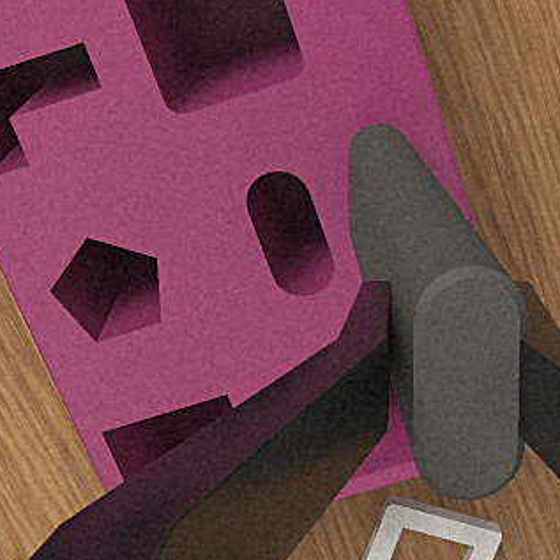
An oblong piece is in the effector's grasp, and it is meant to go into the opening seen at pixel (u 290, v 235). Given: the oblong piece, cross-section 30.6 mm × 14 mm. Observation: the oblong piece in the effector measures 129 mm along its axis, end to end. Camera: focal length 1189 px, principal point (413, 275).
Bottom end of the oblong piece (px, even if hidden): (378, 190)
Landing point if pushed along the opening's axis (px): (378, 186)
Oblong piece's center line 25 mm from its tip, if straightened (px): (382, 226)
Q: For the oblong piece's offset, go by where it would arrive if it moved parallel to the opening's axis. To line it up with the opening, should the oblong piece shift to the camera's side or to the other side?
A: the other side
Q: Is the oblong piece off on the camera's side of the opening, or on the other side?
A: the camera's side
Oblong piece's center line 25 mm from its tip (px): (389, 213)
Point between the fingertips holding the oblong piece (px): (445, 322)
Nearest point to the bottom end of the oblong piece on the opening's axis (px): (290, 239)
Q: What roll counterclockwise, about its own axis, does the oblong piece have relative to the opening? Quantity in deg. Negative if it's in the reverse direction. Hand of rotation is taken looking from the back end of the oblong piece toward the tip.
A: -17
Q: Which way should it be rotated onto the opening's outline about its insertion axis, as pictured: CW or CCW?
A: CCW
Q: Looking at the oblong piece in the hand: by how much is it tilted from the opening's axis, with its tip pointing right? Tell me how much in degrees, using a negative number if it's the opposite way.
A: -3
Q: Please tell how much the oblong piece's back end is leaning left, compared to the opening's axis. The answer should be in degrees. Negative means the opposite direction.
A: -3
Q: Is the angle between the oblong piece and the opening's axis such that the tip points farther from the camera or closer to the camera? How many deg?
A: 7° farther
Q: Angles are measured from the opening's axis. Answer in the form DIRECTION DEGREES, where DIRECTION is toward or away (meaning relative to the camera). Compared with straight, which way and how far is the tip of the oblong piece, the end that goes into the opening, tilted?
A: away 7
